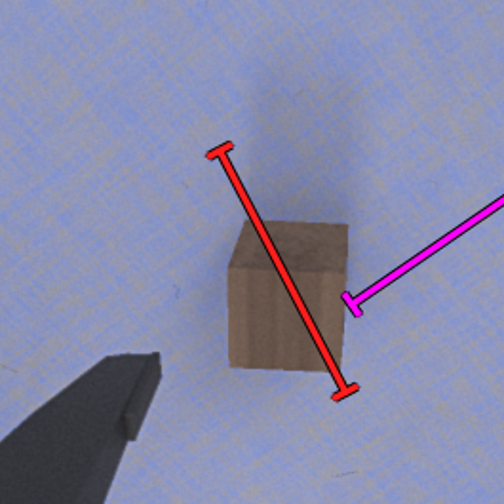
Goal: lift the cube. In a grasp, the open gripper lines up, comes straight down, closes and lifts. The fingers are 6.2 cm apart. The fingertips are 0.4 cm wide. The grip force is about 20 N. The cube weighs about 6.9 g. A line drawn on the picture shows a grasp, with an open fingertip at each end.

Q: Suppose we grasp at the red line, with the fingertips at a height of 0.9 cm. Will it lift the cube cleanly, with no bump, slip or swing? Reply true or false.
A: true
